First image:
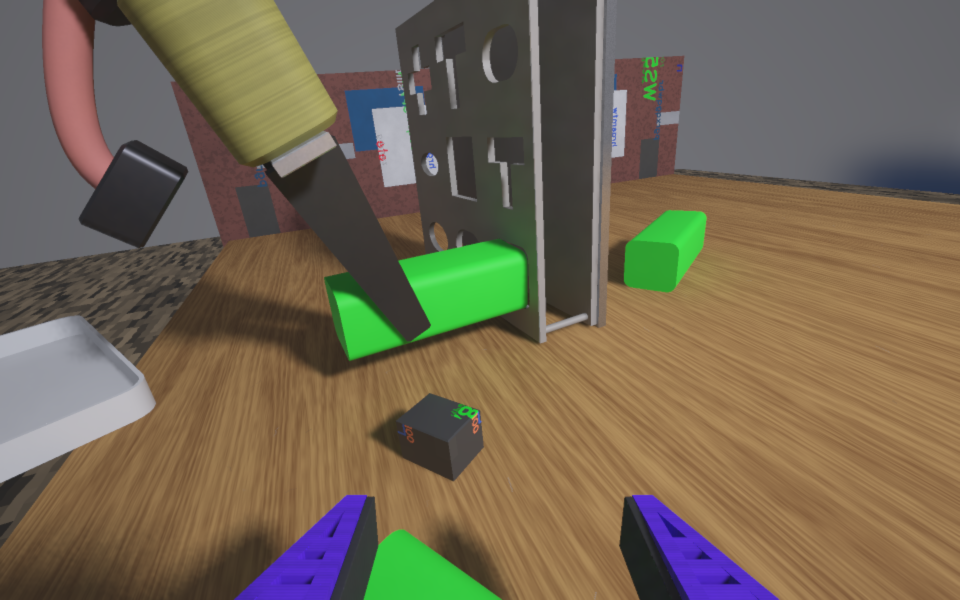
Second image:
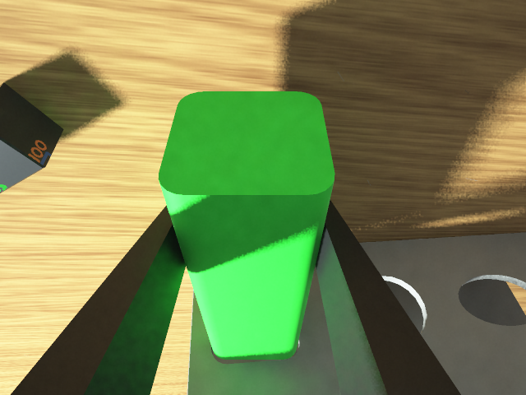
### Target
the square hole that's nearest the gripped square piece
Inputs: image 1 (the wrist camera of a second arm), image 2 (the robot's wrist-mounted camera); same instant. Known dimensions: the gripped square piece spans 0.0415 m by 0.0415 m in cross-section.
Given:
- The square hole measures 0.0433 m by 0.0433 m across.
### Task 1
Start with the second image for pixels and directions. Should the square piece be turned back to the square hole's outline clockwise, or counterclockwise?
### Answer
counterclockwise

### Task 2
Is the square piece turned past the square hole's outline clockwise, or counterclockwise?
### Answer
clockwise
